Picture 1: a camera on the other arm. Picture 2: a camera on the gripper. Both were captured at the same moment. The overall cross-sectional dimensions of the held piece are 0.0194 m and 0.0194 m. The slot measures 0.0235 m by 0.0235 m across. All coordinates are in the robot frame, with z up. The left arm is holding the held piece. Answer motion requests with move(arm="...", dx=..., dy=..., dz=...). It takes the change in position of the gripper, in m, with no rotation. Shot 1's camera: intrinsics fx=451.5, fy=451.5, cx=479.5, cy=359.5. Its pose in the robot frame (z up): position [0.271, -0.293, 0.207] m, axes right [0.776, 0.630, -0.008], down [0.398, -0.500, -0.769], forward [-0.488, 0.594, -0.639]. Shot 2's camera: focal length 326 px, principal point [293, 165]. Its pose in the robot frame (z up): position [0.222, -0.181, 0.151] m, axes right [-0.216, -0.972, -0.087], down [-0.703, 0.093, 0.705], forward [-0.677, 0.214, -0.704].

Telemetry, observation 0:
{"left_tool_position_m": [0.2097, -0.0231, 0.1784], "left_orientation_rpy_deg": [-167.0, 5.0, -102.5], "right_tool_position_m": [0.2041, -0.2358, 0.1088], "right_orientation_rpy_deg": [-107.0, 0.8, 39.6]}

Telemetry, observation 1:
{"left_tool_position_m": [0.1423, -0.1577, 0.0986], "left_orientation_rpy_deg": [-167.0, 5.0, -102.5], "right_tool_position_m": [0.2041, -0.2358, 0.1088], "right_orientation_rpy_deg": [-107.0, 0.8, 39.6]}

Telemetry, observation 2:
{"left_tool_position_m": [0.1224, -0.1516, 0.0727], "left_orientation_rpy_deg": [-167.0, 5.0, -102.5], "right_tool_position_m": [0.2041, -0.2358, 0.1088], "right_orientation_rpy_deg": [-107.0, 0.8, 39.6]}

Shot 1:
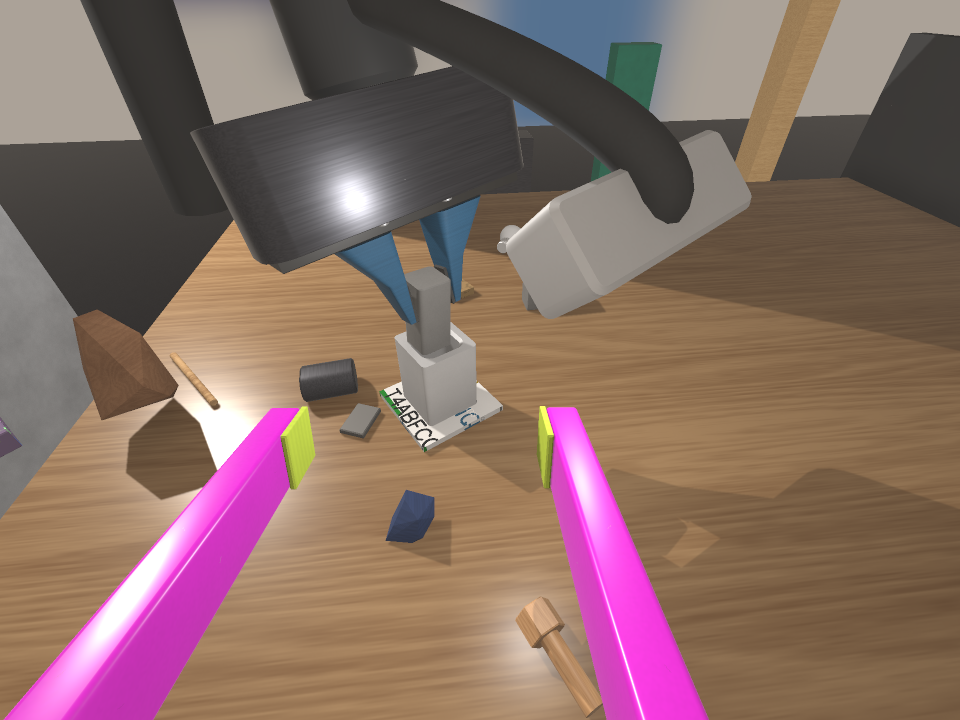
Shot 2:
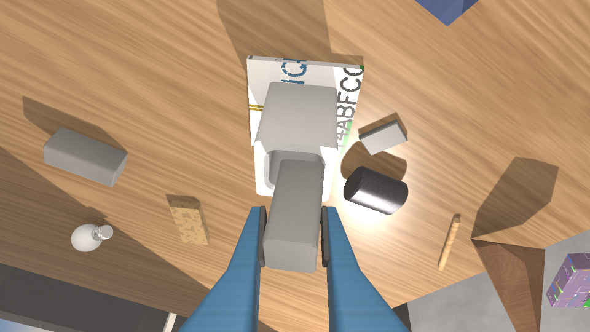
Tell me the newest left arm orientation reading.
[-167.0, 5.0, -102.5]
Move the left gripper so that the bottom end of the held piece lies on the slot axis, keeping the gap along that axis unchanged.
move(arm="left", dx=0.0010, dy=0.0037, dz=0.0000)
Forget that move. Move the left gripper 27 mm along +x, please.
move(arm="left", dx=0.0270, dy=0.0000, dz=0.0000)
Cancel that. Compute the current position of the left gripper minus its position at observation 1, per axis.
[-0.0199, 0.0061, -0.0259]
